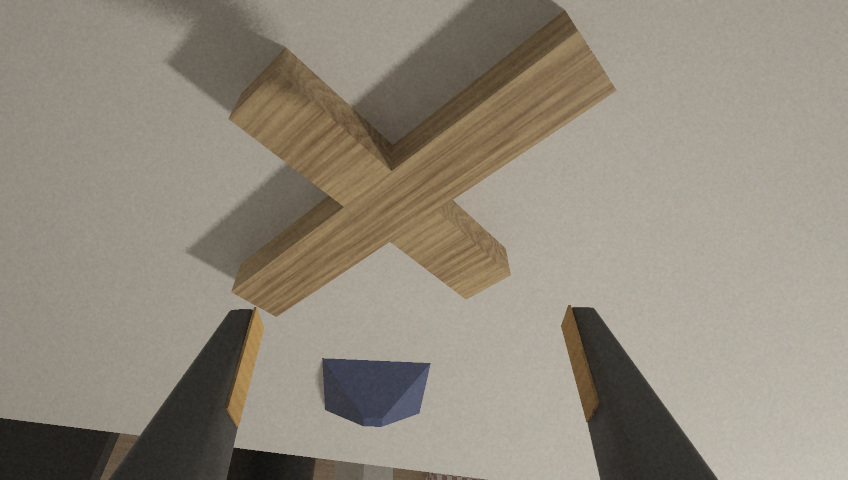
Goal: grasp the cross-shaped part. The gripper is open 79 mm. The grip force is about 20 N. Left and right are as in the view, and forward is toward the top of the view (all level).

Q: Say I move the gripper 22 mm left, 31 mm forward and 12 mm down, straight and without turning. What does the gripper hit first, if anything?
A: Nothing

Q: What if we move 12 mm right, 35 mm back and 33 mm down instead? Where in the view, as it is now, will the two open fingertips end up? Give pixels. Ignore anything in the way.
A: (337, 301) and (557, 299)

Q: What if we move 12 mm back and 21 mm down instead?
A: (284, 285) and (542, 284)

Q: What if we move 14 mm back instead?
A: (272, 348) and (554, 345)
